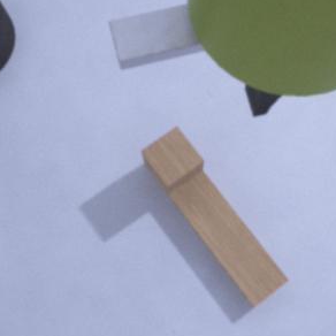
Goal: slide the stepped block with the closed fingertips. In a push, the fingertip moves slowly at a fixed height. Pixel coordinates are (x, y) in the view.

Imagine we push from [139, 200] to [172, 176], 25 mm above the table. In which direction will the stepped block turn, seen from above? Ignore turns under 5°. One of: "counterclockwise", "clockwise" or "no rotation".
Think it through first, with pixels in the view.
In the view, it goes mostly right.
The center of mass is at [200, 201]. Projected to the push's height, it's at [201, 197].
The push's line passes above the center of mass.
Pushing right, above the center of mass, turns it clockwise.
Answer: clockwise
